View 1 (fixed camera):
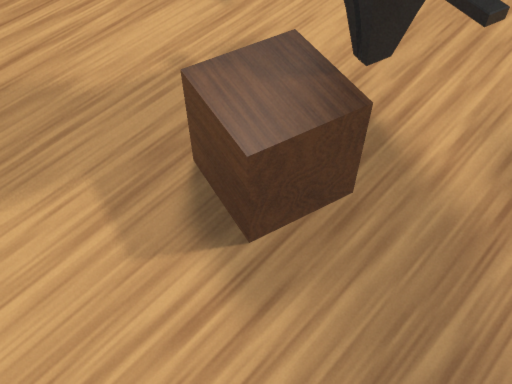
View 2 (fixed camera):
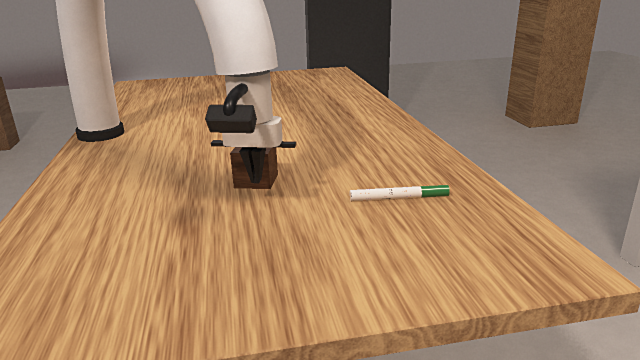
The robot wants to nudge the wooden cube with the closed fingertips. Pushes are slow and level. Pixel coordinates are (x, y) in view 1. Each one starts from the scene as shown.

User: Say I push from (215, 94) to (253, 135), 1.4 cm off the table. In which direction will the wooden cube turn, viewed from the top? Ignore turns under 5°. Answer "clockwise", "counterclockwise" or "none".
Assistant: none

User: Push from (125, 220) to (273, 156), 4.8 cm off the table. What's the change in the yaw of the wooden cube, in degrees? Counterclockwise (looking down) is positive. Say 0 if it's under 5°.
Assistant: 21

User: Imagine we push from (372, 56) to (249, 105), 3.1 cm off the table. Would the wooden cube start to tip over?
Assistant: No

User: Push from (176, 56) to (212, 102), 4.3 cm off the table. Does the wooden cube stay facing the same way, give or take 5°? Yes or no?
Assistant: No
